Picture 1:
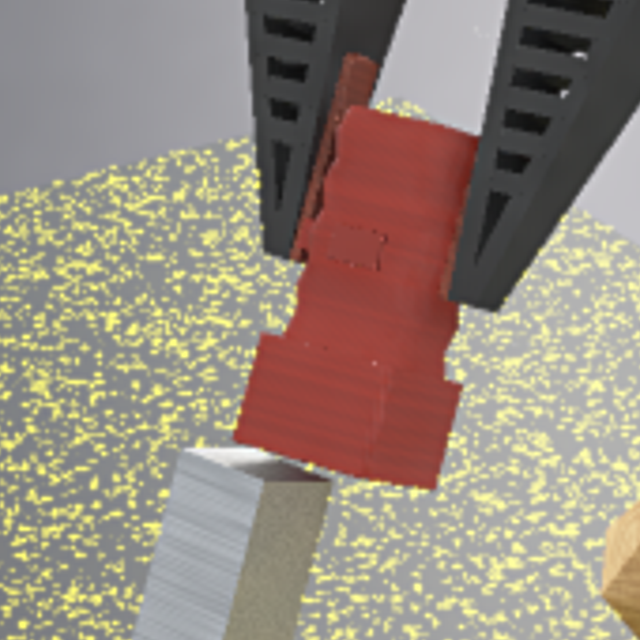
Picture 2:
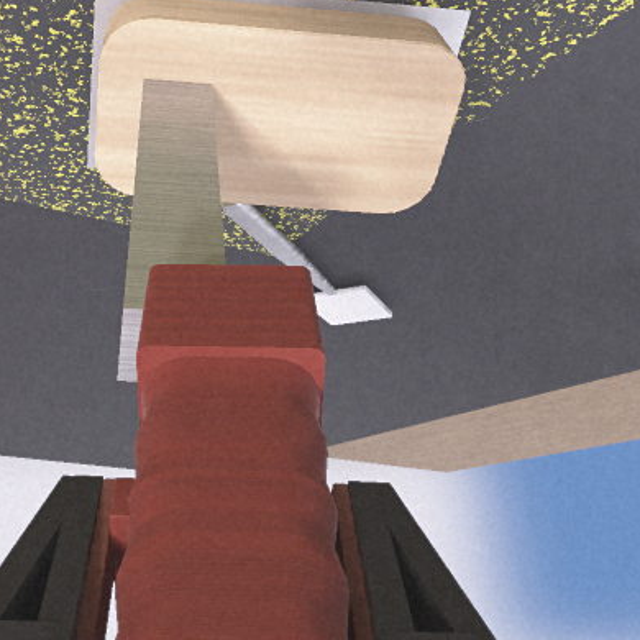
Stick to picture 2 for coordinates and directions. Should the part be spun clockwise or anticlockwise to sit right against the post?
clockwise

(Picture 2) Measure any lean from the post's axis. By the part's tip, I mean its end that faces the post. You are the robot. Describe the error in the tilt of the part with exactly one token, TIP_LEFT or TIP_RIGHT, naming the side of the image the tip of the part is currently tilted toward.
TIP_RIGHT

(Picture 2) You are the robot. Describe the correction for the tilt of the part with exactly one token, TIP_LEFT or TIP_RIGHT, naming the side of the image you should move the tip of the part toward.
TIP_LEFT

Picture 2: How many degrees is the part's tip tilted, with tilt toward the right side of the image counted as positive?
3.2°

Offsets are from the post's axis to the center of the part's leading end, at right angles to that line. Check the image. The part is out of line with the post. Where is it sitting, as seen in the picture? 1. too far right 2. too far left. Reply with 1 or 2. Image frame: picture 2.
1

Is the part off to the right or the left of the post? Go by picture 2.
It's off to the right.

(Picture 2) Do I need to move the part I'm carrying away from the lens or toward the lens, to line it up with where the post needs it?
I need to move it away from the lens.

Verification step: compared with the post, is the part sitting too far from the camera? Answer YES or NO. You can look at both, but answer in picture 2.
NO

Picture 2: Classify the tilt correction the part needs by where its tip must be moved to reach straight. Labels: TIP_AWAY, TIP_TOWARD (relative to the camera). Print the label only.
TIP_TOWARD

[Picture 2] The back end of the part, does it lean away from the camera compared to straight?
No
